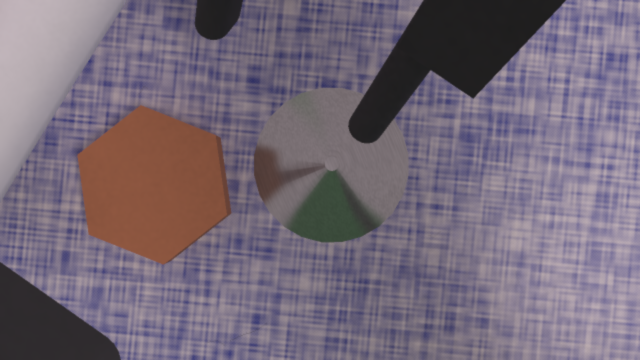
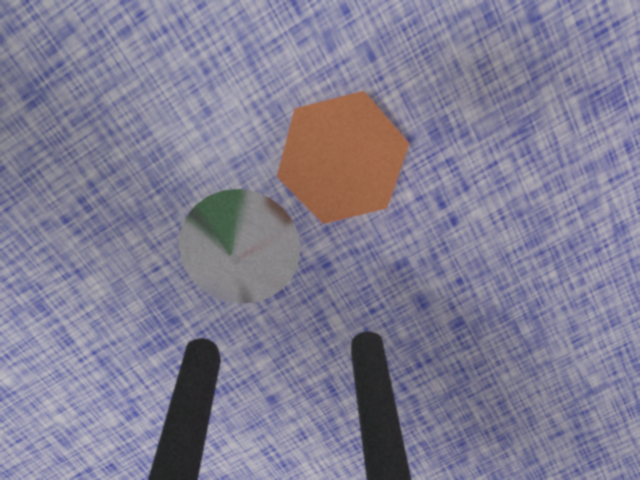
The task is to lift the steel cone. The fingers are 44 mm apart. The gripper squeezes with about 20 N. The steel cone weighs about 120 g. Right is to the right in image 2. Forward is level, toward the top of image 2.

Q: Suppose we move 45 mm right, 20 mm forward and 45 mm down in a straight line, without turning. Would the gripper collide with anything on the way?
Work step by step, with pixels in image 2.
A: Path of the gripper's tip: (285, 347) to (393, 248)
Height above the table: 67 mm to 22 mm
Nothing is in the way.
Answer: No.
